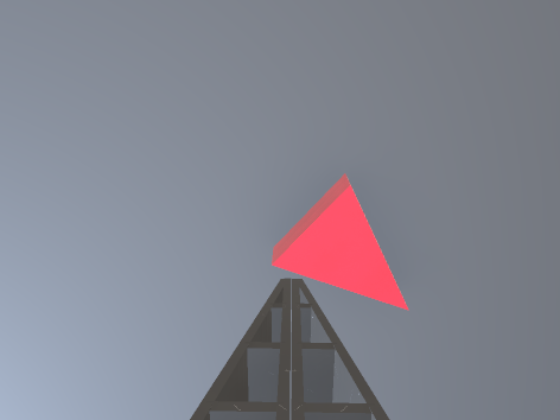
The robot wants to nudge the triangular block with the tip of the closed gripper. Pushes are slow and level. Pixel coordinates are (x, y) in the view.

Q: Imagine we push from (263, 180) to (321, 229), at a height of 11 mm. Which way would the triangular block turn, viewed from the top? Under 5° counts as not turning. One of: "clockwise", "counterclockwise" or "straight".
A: straight
